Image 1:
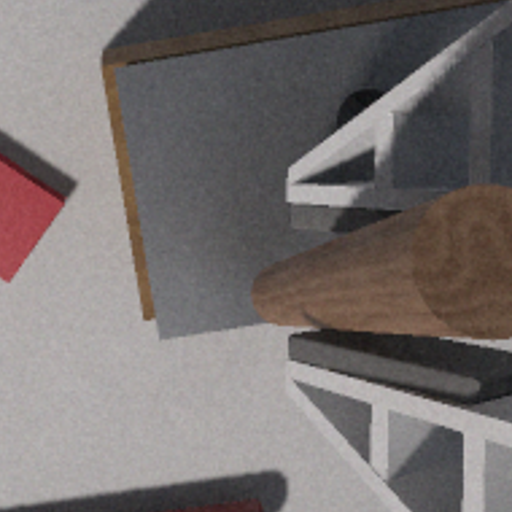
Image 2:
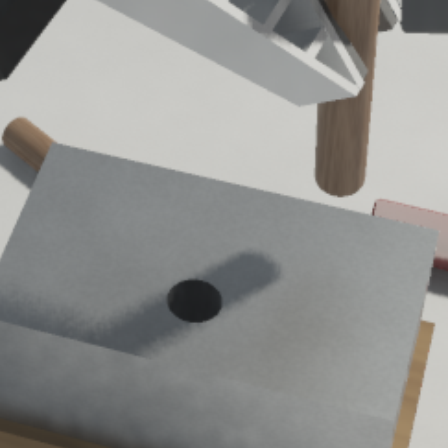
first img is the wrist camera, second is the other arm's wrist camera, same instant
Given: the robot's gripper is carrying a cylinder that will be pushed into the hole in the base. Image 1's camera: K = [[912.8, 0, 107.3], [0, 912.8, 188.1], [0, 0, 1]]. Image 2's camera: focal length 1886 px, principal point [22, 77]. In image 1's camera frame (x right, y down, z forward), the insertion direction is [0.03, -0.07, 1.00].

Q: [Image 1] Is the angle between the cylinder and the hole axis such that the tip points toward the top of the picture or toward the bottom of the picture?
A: down
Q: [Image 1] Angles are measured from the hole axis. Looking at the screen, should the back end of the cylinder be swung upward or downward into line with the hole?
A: downward
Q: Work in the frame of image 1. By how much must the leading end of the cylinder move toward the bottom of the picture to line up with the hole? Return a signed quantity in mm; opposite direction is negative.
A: -22.4
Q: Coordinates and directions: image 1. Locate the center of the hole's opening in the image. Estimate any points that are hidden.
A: [368, 119]
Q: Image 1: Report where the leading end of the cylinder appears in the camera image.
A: [282, 294]
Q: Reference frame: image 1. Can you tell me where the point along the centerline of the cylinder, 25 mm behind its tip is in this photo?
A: [319, 288]
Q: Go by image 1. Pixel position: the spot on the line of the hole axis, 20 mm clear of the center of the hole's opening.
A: [411, 118]
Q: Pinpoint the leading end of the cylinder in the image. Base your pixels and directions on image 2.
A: [339, 175]
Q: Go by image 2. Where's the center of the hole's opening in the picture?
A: [194, 300]
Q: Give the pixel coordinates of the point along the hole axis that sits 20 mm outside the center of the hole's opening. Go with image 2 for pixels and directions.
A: [200, 217]
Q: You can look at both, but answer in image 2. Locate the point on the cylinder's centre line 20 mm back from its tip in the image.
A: [344, 104]
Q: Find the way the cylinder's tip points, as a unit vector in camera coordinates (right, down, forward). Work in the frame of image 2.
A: [0.10, 0.57, 0.81]
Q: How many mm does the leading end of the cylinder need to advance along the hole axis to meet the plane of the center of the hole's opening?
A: 14.9 mm
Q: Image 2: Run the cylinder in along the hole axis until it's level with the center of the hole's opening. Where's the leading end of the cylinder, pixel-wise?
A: [330, 237]
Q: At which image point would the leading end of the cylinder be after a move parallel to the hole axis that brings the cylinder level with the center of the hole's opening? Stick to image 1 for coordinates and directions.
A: [265, 275]
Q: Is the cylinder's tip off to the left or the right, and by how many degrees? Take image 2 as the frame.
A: The right, 3°
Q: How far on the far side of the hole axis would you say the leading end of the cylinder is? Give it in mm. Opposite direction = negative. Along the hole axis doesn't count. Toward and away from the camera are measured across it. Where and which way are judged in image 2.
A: 16.8
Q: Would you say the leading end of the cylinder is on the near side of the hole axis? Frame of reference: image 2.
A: no
